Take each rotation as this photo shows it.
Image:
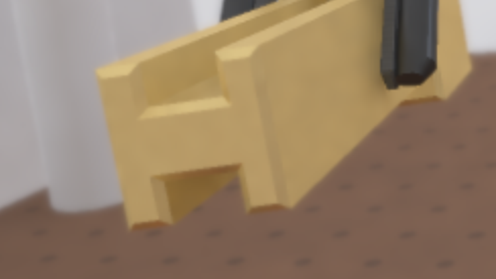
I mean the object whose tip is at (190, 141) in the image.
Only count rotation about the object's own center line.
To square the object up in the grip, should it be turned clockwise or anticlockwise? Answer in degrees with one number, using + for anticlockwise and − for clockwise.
-2.6
